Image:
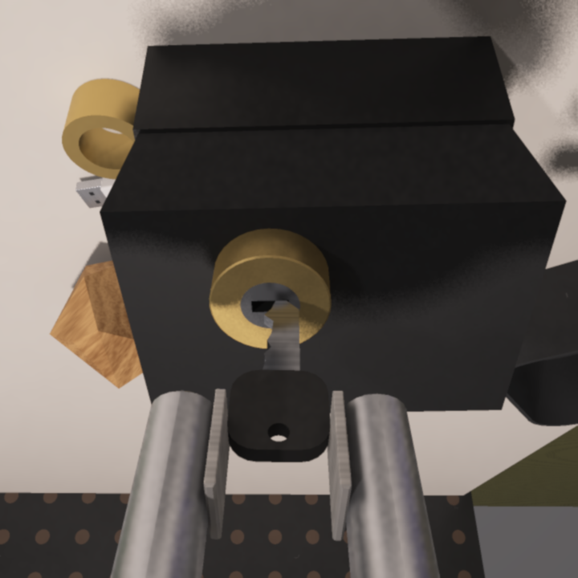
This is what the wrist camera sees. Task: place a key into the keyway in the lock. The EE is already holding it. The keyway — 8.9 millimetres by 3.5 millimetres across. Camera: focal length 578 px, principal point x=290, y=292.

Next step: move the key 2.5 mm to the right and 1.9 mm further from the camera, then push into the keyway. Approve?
Not yet. That move goes the wrong way. Twist the key 2.8° anticlockwise, as seen from its back end. Shift the key 2.5 mm to the left and 1.9 mm further from the camera. Then push it straight in.
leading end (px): x=281, y=305
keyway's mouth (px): x=270, y=306
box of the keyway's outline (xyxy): [251, 300, 289, 312]
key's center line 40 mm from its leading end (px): x=278, y=451
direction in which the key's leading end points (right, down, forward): [0.00, -0.64, 0.77]
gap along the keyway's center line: 1.7 mm
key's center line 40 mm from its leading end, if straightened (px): x=278, y=449
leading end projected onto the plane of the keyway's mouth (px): x=281, y=300
